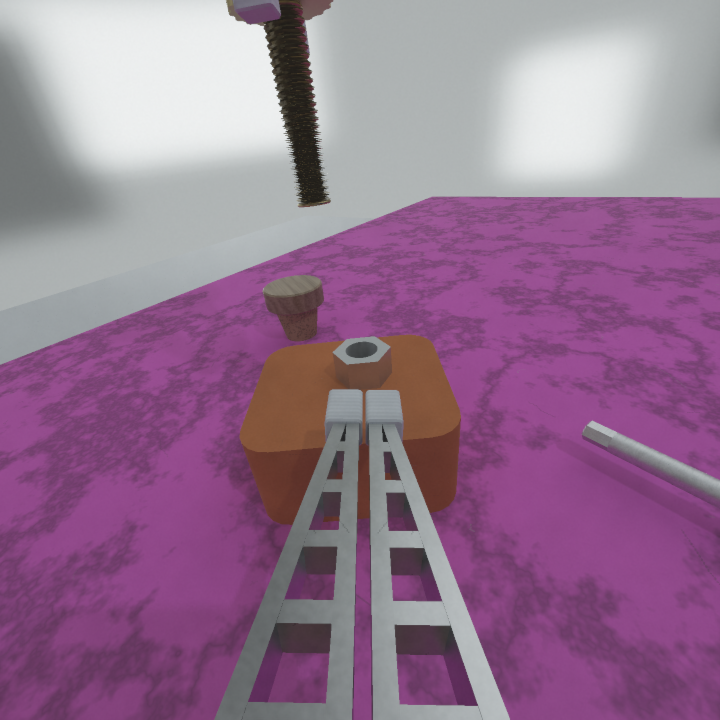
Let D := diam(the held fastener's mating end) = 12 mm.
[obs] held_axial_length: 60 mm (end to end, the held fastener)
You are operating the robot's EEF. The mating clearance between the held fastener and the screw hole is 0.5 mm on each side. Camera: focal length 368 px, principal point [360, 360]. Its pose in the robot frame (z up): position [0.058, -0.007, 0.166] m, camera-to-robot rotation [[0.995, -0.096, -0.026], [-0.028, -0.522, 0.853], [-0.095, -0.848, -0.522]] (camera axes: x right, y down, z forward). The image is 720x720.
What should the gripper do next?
Tilt the held fastener's back end 3 degrees toward the viewer, pivoting on its tip. Shift the held fastener 10.3 mm to the right and 6.3 mm toward the viewer. Then slide it straight in.
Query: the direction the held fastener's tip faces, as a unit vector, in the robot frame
[0.02, -0.05, -1.00]
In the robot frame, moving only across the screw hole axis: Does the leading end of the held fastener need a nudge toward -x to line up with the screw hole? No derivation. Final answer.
no
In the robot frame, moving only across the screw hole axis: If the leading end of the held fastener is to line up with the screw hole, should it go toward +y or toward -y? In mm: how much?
-y, 5.6 mm
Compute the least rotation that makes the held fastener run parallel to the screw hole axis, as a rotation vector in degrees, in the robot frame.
[3, 1, 0]
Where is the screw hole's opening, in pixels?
[361, 349]
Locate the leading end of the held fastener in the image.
[314, 204]
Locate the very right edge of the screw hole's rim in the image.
[377, 347]
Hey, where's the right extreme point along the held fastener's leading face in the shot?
[331, 202]
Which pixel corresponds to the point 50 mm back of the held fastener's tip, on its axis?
[281, 8]
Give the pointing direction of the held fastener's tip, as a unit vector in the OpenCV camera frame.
[0.12, 0.87, 0.48]
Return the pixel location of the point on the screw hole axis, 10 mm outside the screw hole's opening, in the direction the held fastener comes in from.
[359, 327]
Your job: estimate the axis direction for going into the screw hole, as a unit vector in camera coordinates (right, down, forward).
[0.10, 0.85, 0.52]
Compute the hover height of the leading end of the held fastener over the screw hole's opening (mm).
54.9 mm
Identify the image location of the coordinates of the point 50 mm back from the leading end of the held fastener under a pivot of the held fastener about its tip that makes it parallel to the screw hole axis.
[284, 5]
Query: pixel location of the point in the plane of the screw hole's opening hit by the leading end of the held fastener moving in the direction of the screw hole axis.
[335, 345]
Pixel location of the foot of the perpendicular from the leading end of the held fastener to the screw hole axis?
[345, 203]
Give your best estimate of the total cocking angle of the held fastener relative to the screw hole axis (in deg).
3 degrees
